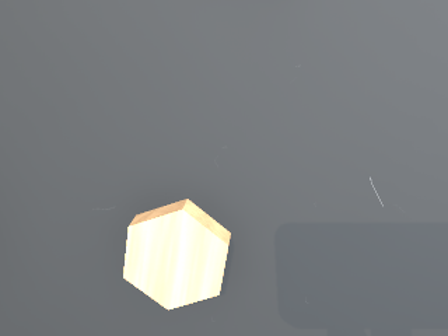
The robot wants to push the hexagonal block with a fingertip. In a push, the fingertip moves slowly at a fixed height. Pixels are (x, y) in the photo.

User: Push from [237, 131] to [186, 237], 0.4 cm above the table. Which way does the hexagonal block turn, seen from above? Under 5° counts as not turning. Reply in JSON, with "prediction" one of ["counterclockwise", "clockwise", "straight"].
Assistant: {"prediction": "straight"}
